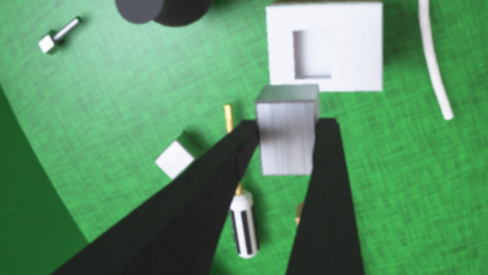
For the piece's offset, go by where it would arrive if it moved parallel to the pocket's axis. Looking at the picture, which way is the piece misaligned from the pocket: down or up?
Down

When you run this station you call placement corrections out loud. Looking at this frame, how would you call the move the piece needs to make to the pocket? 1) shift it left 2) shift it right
2

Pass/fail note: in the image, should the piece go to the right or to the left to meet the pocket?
To the right

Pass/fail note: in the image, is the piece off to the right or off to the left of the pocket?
Off to the left
